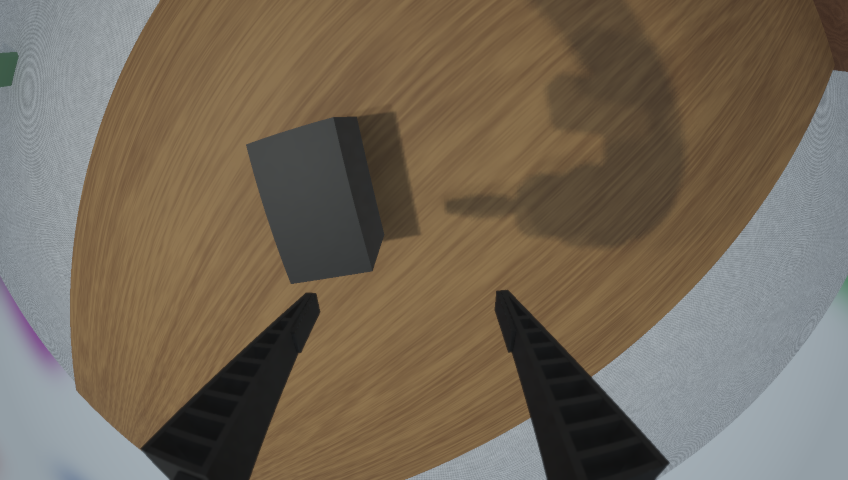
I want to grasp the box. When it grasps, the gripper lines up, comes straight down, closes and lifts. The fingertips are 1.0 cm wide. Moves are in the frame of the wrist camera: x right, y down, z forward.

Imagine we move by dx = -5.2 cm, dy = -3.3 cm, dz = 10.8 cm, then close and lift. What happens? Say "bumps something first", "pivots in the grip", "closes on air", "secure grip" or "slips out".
bumps something first

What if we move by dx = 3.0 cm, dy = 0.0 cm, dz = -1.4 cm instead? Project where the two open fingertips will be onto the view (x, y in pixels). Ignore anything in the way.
(382, 311) and (572, 303)

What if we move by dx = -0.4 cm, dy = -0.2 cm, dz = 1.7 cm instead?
(322, 291) and (480, 289)
